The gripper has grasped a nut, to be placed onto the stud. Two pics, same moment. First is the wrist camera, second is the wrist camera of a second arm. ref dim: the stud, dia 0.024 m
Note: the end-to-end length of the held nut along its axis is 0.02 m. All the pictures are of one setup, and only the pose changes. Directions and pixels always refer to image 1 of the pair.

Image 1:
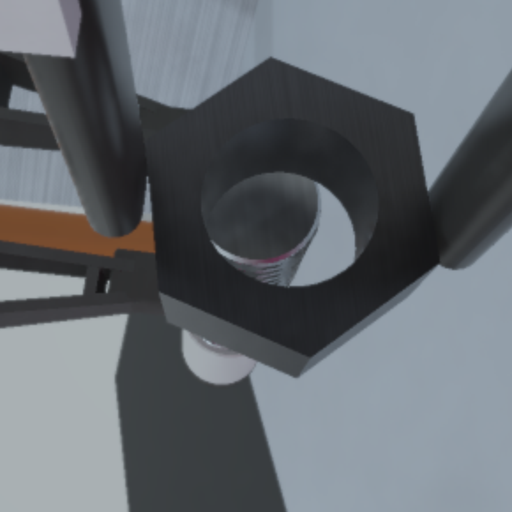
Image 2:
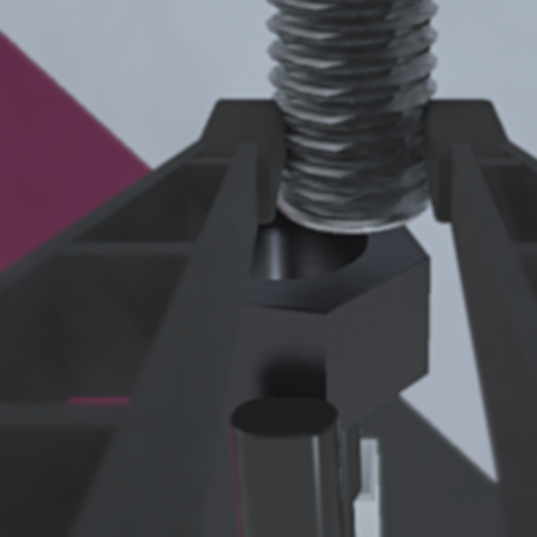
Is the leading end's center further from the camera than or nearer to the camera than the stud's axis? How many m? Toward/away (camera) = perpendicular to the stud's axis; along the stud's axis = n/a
0.0094 m nearer
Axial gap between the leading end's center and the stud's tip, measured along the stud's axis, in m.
0.0091 m

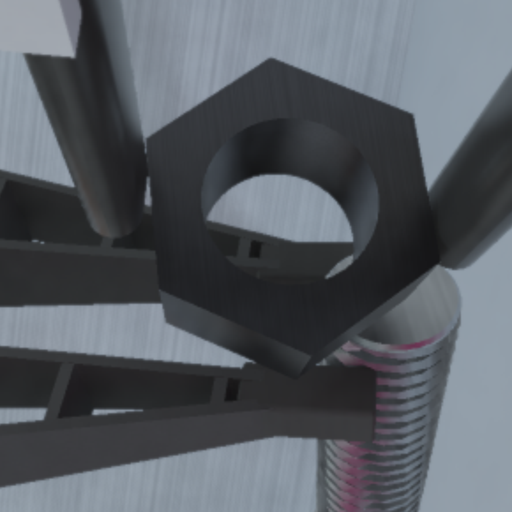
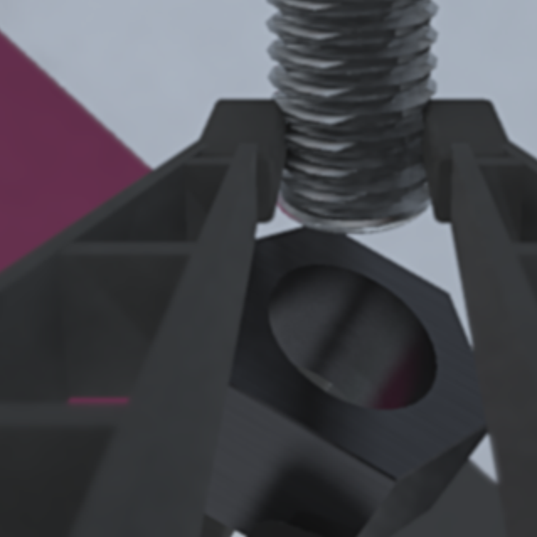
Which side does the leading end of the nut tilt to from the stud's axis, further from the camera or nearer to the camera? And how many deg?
26.2° further
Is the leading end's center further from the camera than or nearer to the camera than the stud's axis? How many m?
0.0005 m further
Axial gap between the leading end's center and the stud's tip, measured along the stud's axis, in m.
0.0103 m

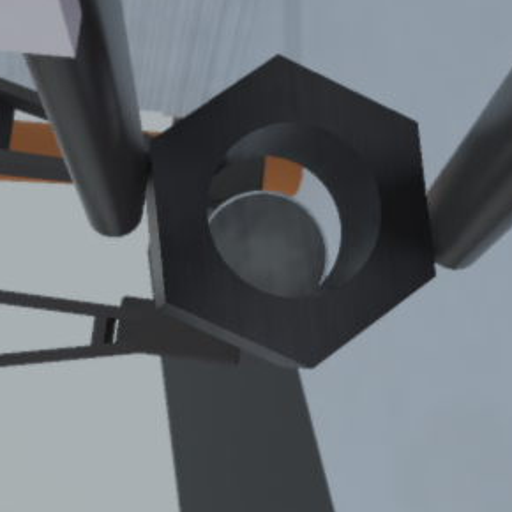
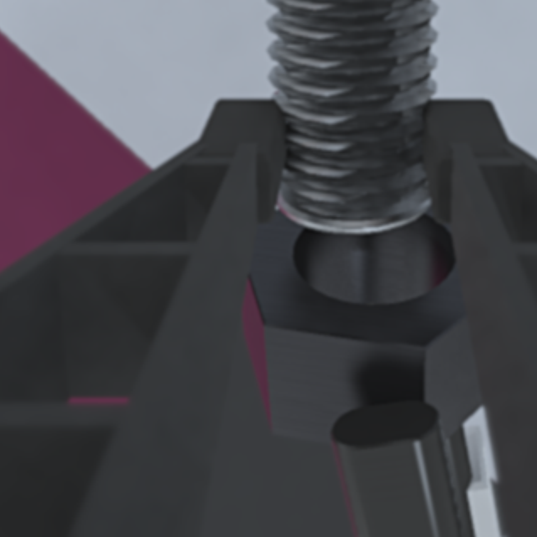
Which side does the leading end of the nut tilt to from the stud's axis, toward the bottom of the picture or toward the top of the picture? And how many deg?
0.5° up
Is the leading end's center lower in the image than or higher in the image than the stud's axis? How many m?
0.0030 m higher
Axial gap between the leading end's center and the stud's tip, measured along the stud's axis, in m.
0.0085 m
